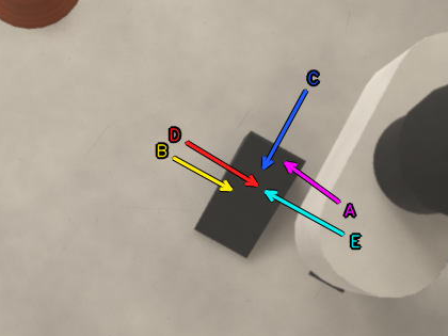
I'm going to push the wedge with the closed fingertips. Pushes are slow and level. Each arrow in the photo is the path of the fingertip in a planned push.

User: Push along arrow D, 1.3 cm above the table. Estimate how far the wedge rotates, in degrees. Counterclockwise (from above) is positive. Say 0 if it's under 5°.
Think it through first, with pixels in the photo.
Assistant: The push goes from [187, 142] to [255, 184].
In the photo, it goes mostly right.
The center of mass is at [254, 183].
The push's line passes through the center of mass.
Pushing right, through the center of mass, slides it with almost no turn.
Answer: 0
